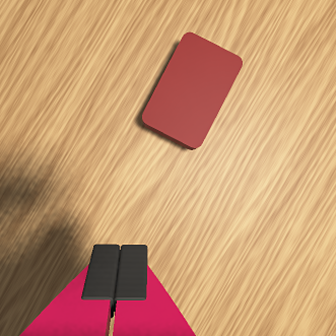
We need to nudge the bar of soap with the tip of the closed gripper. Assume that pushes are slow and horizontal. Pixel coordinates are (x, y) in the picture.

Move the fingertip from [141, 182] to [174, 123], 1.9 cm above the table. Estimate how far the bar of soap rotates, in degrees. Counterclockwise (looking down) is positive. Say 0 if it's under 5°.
0

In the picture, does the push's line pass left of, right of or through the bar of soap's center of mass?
Through it

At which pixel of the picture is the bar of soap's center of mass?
[190, 93]

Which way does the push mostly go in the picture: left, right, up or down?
up
